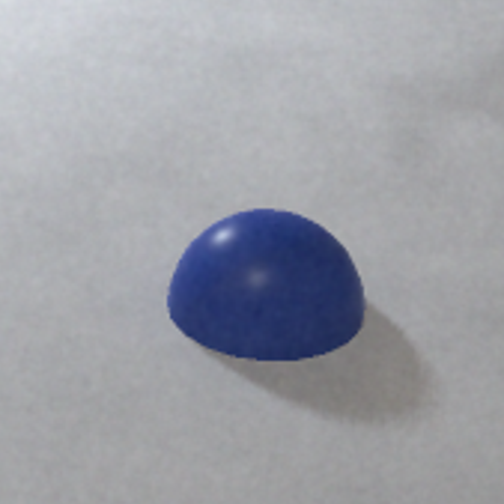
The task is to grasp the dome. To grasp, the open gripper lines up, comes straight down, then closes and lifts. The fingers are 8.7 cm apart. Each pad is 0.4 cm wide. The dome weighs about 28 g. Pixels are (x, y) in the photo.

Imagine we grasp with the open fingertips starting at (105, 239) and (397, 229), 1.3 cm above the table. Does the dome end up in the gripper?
No.
